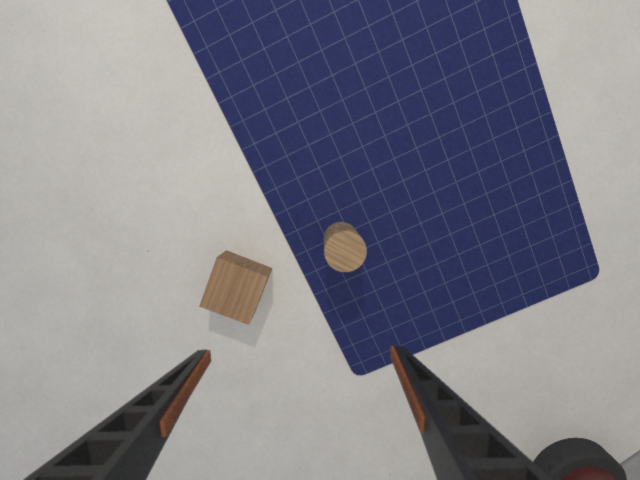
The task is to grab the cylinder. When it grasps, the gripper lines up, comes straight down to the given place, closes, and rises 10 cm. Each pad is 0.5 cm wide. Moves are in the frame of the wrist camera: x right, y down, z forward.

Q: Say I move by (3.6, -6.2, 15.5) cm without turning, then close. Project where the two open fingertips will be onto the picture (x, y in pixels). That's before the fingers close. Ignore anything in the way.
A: (312, 221) and (391, 220)

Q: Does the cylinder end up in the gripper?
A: No.

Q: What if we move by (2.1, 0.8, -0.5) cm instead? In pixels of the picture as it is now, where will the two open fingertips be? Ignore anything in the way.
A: (261, 380) and (448, 377)

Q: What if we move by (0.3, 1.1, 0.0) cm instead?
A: (219, 382) and (398, 378)

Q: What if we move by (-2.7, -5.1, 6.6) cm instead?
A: (205, 231) and (321, 228)

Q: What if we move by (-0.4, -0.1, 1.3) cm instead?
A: (213, 341) and (375, 338)
